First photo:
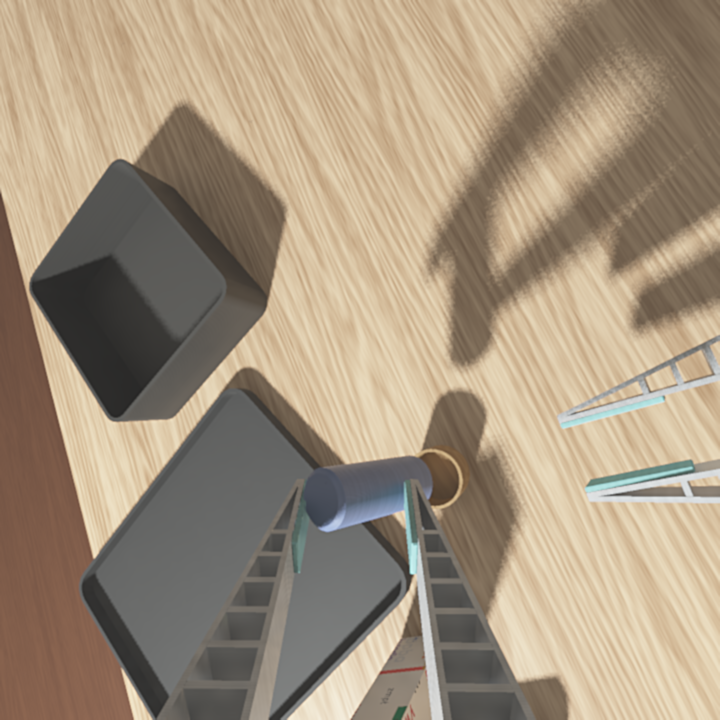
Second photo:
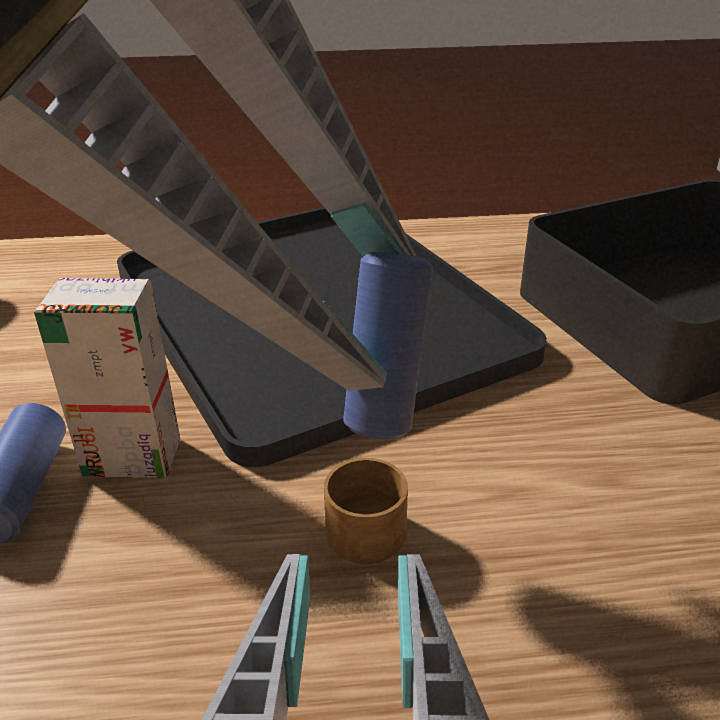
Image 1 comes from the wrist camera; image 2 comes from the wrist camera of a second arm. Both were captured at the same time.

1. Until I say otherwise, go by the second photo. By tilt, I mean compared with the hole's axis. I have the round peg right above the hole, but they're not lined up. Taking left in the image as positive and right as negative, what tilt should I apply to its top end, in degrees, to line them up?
6°

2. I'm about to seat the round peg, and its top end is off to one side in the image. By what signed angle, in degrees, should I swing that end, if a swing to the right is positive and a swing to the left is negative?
-6°

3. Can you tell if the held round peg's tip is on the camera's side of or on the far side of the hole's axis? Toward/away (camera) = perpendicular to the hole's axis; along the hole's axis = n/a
far side

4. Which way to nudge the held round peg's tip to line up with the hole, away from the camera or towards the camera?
towards

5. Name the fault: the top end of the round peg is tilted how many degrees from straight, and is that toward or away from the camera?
20 degrees away from the camera
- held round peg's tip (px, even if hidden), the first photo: (414, 480)
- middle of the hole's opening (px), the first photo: (432, 478)
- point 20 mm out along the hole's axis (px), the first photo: (422, 485)
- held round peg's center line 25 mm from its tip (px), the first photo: (377, 487)
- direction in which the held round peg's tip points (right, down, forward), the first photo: [0.68, 0.06, 0.73]
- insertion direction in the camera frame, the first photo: [0.37, 0.08, 0.92]
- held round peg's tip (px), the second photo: (376, 428)
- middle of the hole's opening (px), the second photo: (365, 486)
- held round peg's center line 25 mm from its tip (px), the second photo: (385, 355)
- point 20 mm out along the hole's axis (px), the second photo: (365, 441)
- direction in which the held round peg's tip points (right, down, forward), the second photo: [-0.11, 0.96, 0.25]
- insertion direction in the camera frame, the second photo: [0.01, 0.82, 0.57]
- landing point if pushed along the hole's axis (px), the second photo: (376, 482)
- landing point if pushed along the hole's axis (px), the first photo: (426, 472)

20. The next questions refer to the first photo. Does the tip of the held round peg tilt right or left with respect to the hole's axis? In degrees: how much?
21° right
